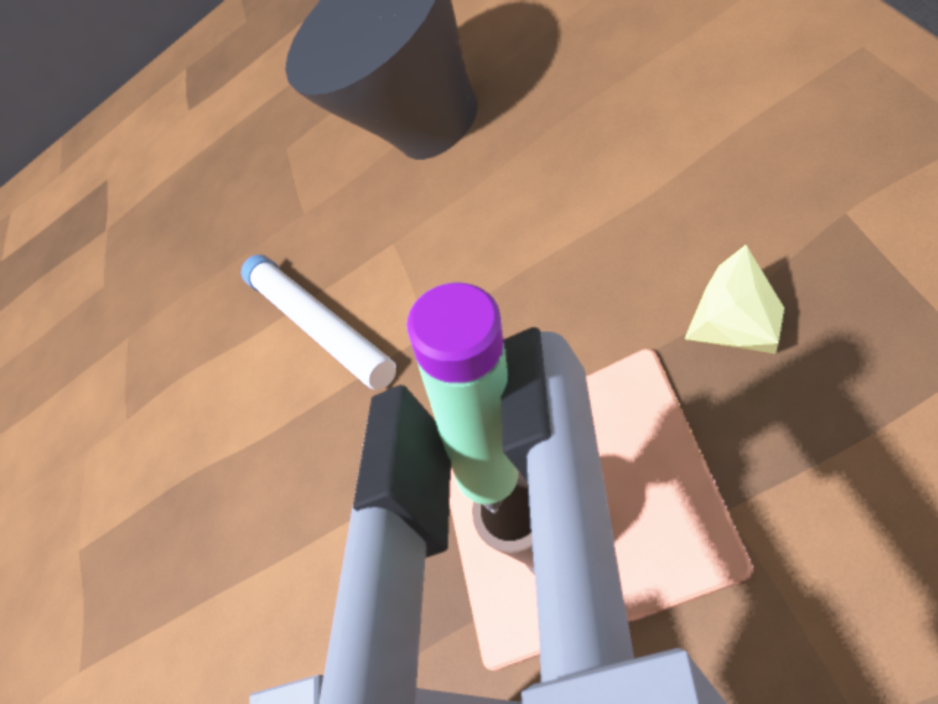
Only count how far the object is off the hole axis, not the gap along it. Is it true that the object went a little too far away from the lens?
Yes
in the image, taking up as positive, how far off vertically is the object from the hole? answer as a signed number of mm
-4 mm
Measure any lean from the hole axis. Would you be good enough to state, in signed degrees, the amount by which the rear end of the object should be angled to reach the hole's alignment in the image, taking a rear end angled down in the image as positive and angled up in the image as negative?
+15°
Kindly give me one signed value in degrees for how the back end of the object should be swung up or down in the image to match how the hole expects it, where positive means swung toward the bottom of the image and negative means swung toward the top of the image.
+15°
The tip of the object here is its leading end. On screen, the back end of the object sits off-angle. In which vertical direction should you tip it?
Down
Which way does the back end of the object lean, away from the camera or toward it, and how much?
Toward the camera, 18 degrees.
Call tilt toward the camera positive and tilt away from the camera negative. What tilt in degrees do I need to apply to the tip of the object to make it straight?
+18°
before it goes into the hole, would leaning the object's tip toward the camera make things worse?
no
